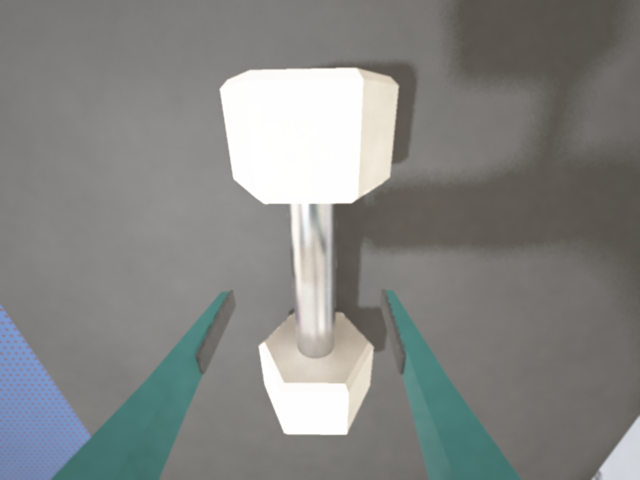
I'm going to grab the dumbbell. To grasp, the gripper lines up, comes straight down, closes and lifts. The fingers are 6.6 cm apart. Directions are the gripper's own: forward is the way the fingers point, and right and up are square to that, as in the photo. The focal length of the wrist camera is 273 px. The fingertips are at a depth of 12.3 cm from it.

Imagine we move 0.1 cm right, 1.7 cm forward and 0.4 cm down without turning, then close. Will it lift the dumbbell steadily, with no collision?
No.

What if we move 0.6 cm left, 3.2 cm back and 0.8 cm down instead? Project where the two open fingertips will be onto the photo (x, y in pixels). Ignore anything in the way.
[194, 371] and [378, 371]

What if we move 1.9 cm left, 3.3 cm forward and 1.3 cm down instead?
[222, 281] and [335, 279]
